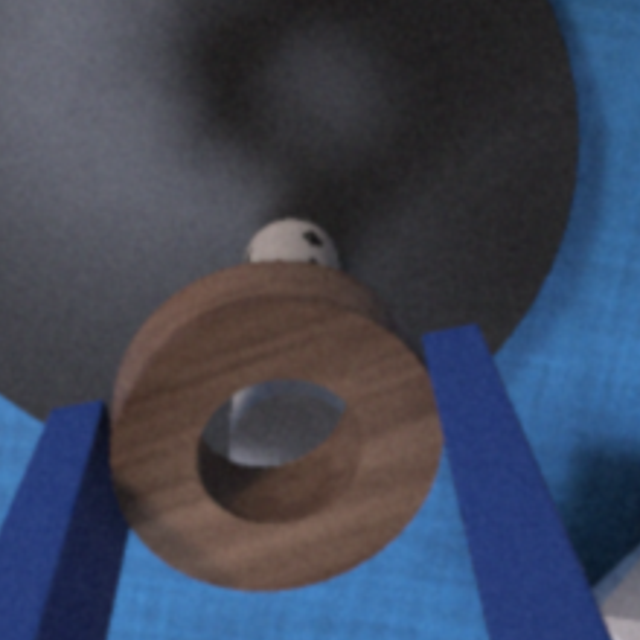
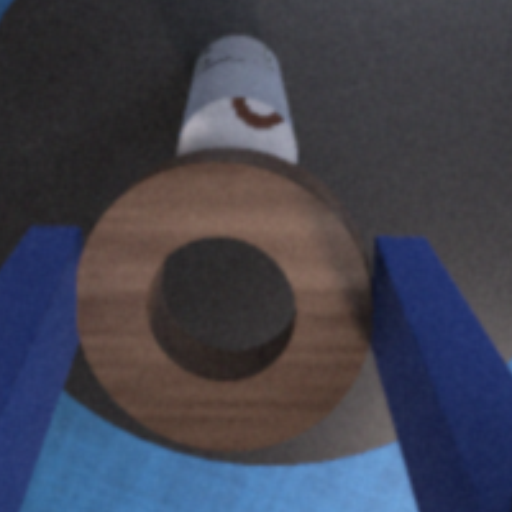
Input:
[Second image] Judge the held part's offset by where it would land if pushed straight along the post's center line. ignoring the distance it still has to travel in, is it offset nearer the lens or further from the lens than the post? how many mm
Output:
further from the lens, 13.7 mm
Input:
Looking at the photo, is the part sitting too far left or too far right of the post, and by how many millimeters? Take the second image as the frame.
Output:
Too far left, 0.6 mm
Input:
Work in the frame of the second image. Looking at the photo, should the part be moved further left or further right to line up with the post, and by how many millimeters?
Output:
Further right, 0.6 mm
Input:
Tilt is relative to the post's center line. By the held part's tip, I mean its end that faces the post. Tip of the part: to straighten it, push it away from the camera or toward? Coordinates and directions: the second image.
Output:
Toward
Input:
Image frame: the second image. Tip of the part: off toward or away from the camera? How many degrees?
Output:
Away, 4°
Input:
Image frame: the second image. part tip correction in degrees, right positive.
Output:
-7
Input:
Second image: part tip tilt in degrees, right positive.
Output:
7
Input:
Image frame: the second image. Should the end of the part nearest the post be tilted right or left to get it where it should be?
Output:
left
